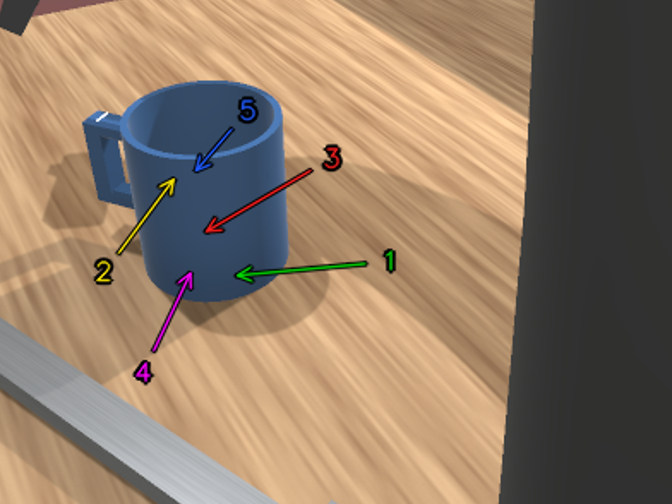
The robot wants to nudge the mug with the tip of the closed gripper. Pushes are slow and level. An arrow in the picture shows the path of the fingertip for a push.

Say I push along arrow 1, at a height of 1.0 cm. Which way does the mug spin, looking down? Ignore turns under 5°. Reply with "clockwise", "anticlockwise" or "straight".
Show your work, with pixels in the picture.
The push goes from [365, 263] to [237, 275].
In the picture, it goes mostly left.
The center of mass is at [200, 195]. Projected to the push's height, it's at [205, 234].
The push's line passes below the center of mass.
Pushing left, below the center of mass, turns it clockwise.
Answer: clockwise
